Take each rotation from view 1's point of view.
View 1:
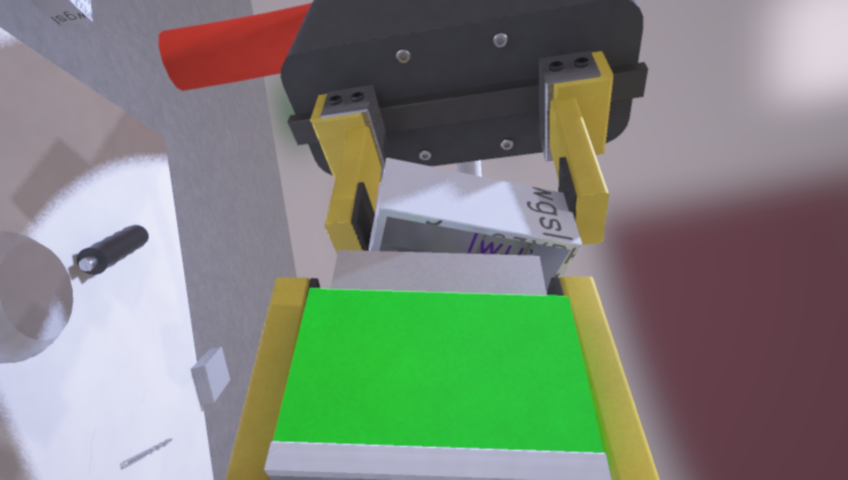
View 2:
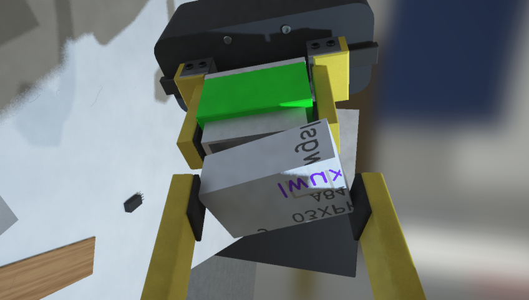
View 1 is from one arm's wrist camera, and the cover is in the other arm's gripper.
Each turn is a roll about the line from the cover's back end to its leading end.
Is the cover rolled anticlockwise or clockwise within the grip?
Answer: clockwise

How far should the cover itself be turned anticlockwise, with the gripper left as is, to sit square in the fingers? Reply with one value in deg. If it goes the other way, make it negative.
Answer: 23
